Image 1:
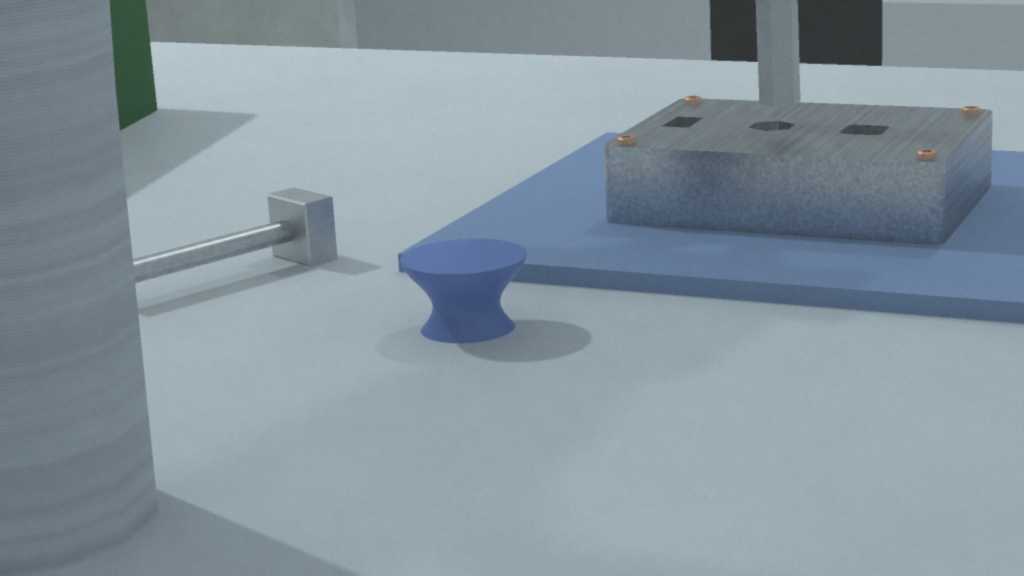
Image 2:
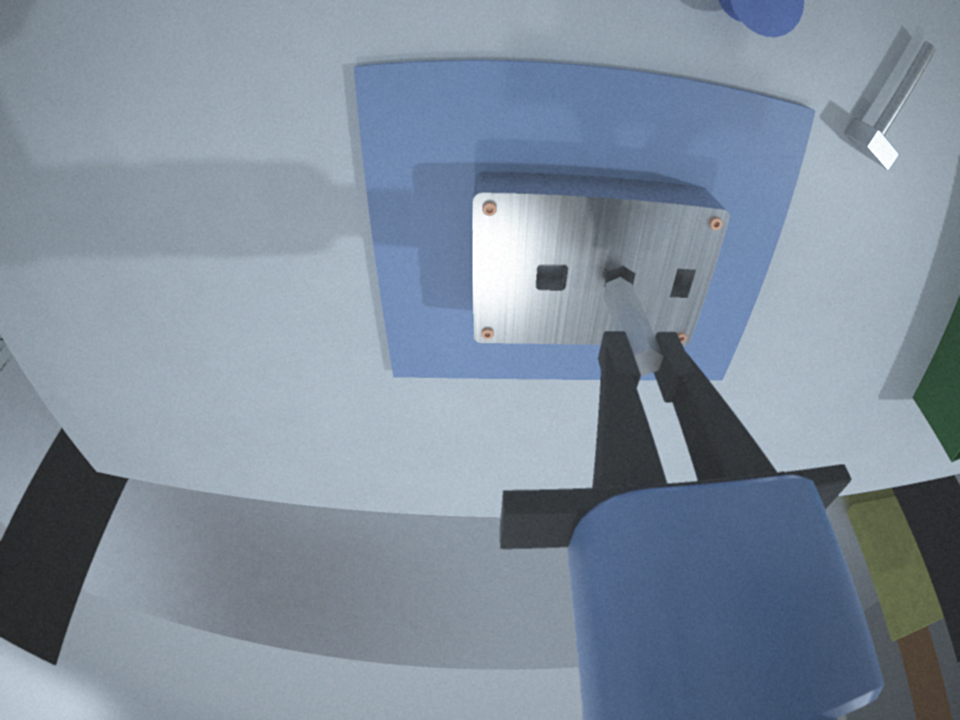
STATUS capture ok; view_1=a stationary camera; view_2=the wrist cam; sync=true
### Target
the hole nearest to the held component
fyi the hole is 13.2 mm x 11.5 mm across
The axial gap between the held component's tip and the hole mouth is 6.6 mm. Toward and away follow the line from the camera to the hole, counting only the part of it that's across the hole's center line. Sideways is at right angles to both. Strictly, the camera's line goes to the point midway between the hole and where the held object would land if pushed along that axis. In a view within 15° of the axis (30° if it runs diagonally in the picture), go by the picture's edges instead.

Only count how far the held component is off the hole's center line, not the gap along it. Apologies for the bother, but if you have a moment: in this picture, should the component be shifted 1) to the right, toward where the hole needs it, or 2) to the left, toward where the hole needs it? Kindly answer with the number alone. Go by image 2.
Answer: 1

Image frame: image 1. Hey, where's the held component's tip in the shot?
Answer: (779, 102)

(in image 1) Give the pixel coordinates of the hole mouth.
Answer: (771, 125)

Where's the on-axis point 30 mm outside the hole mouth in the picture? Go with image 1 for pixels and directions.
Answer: (770, 18)

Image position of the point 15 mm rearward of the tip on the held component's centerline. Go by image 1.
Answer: (778, 48)

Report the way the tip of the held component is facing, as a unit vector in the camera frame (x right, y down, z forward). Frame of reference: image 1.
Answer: [0.07, 0.96, 0.28]

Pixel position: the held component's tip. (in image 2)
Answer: (617, 290)

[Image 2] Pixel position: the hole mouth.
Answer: (619, 280)

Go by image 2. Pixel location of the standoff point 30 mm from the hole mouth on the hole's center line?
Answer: (639, 330)

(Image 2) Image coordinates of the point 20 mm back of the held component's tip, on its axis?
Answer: (631, 324)

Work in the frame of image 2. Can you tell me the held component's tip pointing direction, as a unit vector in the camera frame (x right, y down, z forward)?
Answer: [0.00, -0.67, 0.74]

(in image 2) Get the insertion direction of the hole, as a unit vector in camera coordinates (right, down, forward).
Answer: [0.02, -0.67, 0.74]

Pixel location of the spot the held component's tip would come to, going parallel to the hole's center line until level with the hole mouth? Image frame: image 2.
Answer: (613, 280)

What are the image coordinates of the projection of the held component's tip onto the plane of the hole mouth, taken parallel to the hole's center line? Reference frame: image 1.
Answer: (780, 125)
